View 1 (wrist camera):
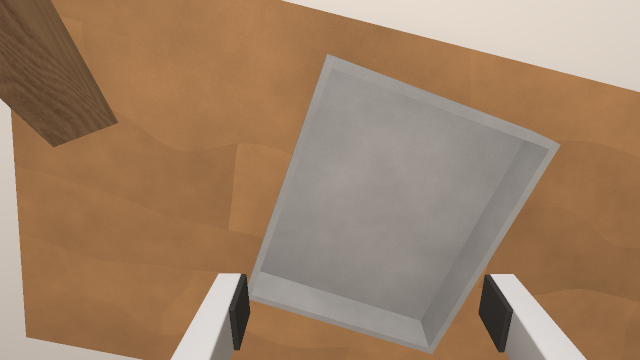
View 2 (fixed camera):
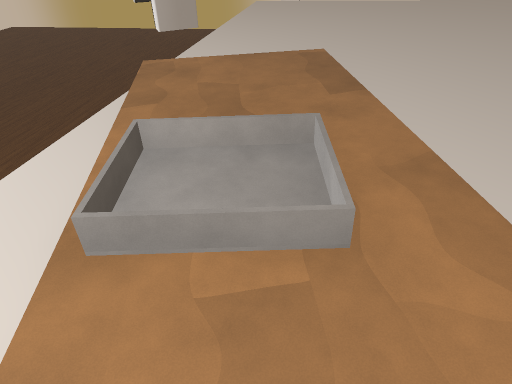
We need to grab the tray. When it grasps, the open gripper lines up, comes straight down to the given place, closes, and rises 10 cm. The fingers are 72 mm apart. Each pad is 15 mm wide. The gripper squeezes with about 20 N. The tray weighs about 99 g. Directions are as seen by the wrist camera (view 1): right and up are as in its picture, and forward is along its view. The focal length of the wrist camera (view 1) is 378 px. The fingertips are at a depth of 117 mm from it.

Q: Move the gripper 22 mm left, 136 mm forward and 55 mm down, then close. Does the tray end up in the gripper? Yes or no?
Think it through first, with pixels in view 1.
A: Open fingertips: [254, 313] and [361, 314]
Their height above the table: 13 mm
Way in: a finger hits the tray at [363, 333].
Answer: No
